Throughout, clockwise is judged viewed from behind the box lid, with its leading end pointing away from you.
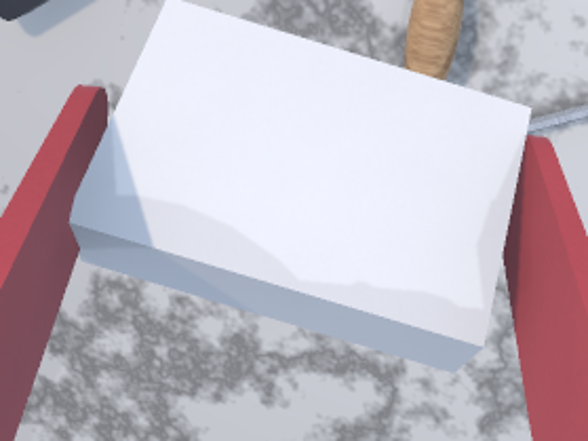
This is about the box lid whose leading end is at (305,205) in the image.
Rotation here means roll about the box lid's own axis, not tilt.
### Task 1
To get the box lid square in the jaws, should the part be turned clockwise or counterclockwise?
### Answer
counterclockwise
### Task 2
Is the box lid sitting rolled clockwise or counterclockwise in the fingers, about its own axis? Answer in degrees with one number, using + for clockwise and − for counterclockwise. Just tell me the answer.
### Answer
12
